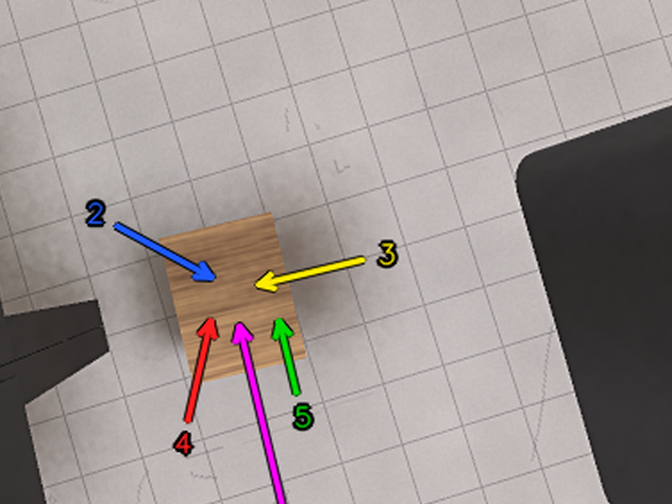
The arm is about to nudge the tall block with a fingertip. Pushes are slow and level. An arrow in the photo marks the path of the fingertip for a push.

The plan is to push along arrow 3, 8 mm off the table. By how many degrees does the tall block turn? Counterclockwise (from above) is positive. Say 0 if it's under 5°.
0
